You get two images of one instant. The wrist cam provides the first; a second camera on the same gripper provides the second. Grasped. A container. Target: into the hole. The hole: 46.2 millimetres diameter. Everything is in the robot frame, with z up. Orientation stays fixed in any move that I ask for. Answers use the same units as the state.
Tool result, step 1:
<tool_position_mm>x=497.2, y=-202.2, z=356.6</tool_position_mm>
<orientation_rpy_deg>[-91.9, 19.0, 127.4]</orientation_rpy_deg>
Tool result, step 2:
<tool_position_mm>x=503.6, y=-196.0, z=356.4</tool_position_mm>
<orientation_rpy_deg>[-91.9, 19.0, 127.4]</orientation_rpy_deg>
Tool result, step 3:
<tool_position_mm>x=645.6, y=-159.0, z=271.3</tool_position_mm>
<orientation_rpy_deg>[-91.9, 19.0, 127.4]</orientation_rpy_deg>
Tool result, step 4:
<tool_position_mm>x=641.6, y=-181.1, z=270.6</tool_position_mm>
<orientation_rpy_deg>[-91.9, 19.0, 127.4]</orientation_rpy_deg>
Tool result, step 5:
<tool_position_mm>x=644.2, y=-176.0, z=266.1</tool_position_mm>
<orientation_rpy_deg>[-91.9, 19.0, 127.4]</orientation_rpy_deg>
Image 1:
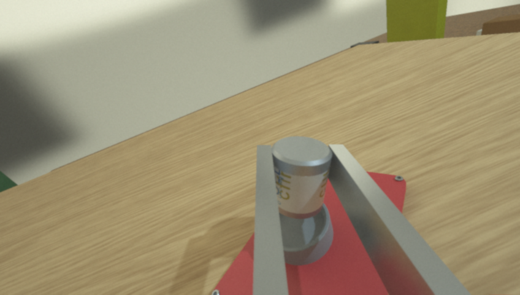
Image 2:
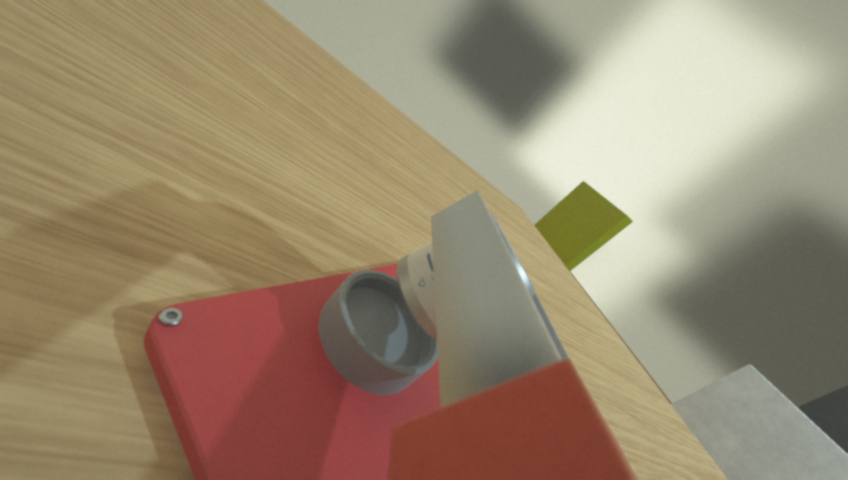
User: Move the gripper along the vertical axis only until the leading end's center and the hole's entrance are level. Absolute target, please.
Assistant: x=644.2, y=-176.0, z=255.7
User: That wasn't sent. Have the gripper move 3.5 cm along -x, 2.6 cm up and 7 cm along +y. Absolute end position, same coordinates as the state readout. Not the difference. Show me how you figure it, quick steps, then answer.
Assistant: Now at x=644.2, y=-176.0, z=266.1
Move by x=-35.0, y=70.0, z=26.0
x: 644.2 - 35.0 = 609.2
y: -176.0 + 70.0 = -106.0
z: 266.1 + 26.0 = 292.1
=> x=609.2, y=-106.0, z=292.1
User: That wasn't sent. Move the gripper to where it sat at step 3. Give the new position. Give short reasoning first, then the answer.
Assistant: Now at x=644.2, y=-176.0, z=266.1
Move by x=1.4, y=17.0, z=5.2
x: 644.2 + 1.4 = 645.6
y: -176.0 + 17.0 = -159.0
z: 266.1 + 5.2 = 271.3
=> x=645.6, y=-159.0, z=271.3
